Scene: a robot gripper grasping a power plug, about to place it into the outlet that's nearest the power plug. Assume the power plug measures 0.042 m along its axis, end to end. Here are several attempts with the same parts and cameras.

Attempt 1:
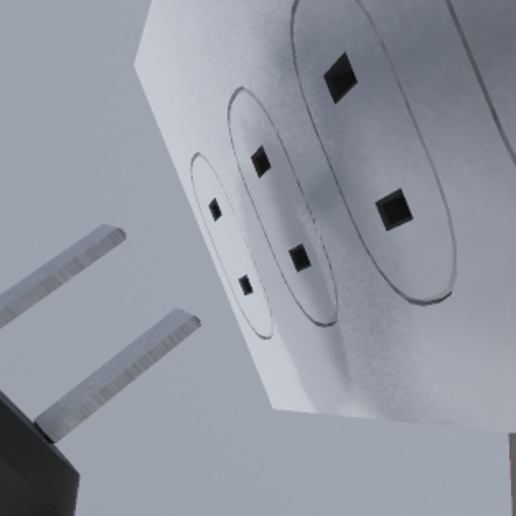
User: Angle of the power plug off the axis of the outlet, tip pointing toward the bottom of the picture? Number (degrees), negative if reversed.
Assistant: -18.6
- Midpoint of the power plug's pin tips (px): (154, 273)
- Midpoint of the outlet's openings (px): (280, 210)
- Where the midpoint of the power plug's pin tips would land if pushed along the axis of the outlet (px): (288, 223)

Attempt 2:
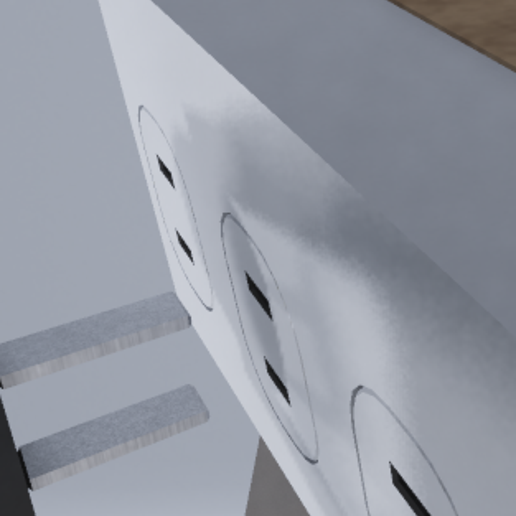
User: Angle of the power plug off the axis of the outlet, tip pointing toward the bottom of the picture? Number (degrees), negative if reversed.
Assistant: 2.7
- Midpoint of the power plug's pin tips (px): (193, 355)
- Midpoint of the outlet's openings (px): (268, 339)
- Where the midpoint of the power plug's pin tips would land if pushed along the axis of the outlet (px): (261, 328)

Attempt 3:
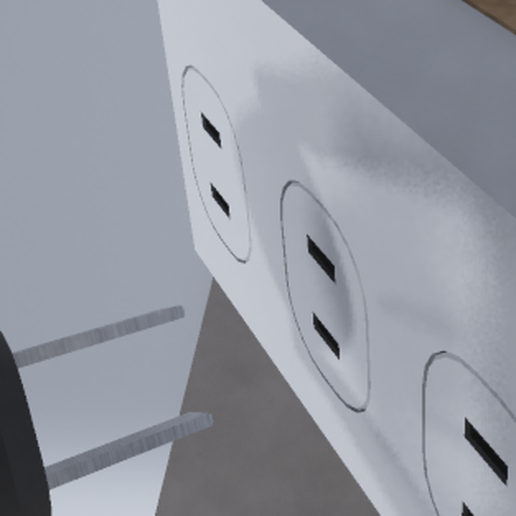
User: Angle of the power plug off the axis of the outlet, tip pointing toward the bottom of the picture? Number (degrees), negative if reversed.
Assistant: 2.4
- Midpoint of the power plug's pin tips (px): (190, 364)
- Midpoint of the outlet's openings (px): (323, 298)
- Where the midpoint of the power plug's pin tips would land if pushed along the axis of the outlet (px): (327, 311)
